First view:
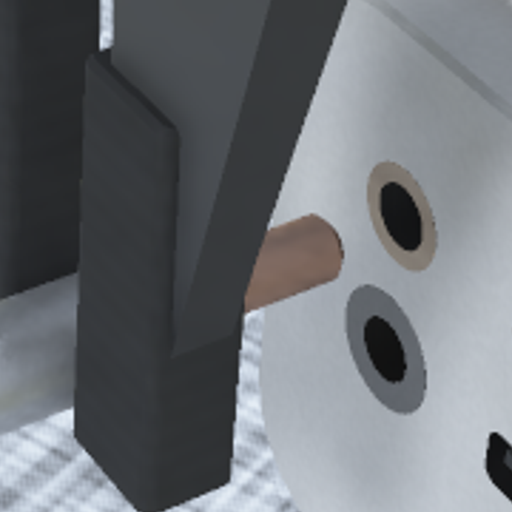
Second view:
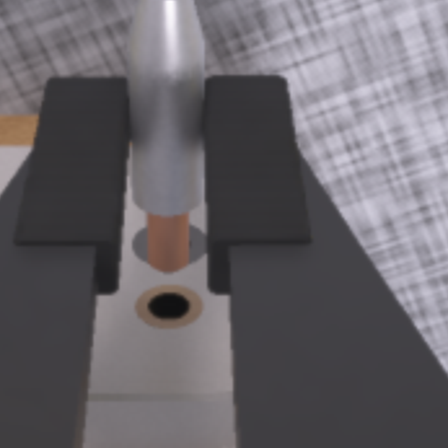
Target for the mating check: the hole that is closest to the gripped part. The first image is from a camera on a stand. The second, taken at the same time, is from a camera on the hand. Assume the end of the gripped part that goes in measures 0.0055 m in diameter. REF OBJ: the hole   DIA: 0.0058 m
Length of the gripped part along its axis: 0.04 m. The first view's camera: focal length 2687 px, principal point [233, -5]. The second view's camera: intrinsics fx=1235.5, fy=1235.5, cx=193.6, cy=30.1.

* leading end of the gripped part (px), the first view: [329, 244]
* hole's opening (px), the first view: [401, 216]
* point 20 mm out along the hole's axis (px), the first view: [189, 296]
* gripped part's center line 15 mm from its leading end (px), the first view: [167, 305]
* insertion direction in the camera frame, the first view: [0.83, -0.26, 0.49]
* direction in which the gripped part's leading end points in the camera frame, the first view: [0.83, -0.26, 0.49]
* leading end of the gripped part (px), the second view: [168, 264]
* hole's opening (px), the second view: [169, 306]
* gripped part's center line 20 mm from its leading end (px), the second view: [167, 134]
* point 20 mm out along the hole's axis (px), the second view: [167, 181]
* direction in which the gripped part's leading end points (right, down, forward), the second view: [0.00, 0.89, 0.45]
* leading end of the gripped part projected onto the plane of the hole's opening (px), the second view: [169, 306]
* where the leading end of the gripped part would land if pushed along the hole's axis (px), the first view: [401, 217]
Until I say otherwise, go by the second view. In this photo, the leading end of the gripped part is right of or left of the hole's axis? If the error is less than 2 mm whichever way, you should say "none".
none
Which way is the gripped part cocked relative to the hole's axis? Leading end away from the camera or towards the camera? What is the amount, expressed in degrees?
0 degrees
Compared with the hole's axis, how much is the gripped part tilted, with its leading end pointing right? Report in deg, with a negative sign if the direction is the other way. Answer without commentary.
0
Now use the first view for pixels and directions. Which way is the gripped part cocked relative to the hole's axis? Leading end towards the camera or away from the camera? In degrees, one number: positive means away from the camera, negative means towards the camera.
0
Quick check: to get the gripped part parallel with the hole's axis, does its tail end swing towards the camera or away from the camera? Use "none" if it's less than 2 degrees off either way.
none
